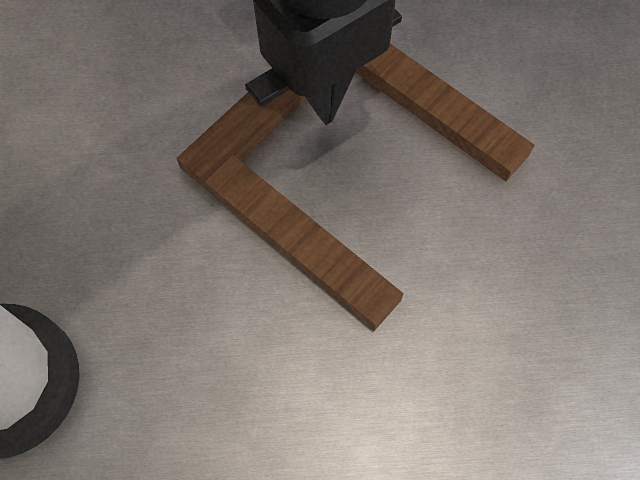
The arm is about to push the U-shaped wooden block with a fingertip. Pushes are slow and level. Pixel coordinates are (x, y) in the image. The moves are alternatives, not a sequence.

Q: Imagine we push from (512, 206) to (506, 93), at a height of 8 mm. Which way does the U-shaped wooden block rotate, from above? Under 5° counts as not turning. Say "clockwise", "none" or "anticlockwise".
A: anticlockwise

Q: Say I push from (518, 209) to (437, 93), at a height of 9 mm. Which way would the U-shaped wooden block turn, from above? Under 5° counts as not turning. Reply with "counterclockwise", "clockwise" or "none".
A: counterclockwise

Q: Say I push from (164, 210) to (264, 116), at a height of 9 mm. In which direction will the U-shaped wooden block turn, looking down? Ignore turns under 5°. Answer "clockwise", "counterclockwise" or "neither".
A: clockwise

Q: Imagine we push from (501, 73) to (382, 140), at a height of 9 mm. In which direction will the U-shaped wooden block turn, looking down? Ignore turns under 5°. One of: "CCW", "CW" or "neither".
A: CW

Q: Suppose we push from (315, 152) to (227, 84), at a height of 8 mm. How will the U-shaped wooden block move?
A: It slides, and turns clockwise by about 10° (seen from above).

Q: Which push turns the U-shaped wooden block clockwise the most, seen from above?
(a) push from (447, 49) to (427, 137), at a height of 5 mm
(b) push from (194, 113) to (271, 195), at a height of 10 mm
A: (a)
